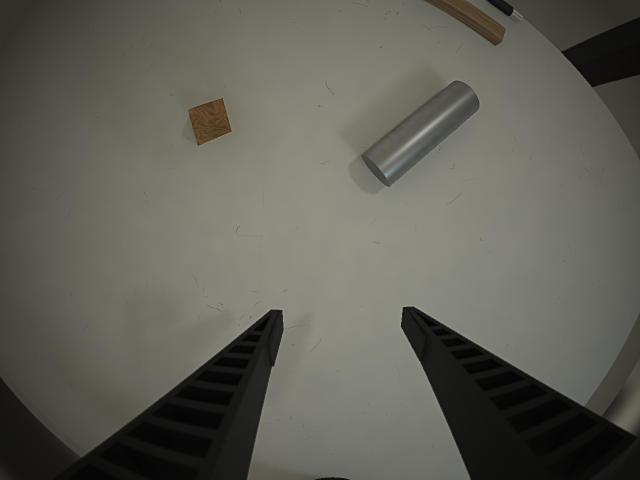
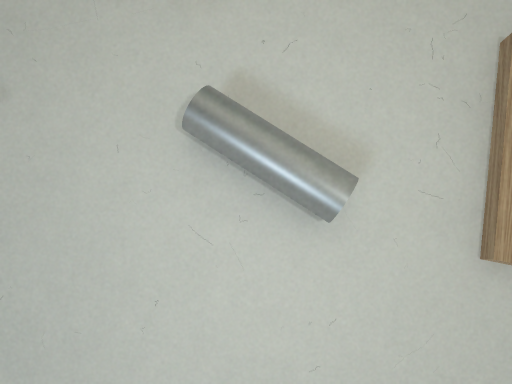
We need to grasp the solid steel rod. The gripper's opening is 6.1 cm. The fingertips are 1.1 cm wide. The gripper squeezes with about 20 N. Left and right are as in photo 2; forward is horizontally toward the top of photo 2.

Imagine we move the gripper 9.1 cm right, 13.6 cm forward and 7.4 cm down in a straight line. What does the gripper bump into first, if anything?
Nothing
